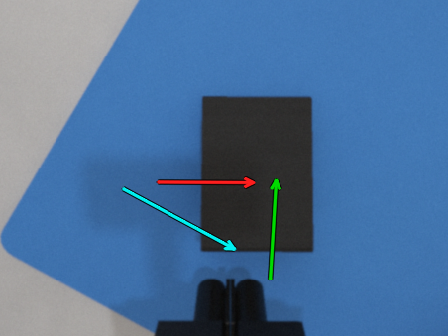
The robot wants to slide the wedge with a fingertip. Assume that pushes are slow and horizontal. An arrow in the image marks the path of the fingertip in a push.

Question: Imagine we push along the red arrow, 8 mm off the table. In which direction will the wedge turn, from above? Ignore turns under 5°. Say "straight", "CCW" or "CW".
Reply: straight
